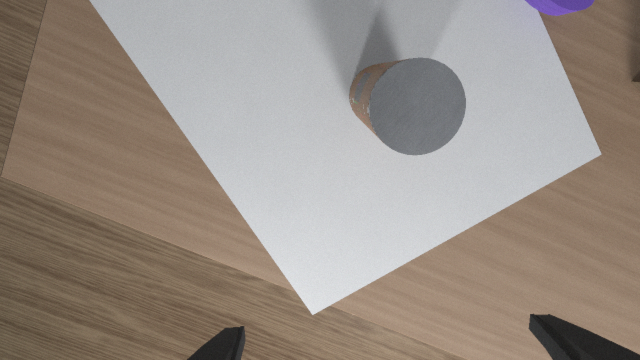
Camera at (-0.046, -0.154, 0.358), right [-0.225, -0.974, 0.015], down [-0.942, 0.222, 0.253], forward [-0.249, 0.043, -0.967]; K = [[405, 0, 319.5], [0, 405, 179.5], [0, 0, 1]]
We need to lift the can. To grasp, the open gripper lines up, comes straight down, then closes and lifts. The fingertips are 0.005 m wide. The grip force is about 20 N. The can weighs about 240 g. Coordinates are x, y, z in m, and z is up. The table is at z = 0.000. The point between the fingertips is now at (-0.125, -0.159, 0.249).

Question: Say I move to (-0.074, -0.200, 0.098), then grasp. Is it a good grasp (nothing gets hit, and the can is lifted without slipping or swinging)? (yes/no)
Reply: yes

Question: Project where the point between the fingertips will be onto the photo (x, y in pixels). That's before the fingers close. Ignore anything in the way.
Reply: (395, 102)

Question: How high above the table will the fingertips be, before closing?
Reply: 0.098 m
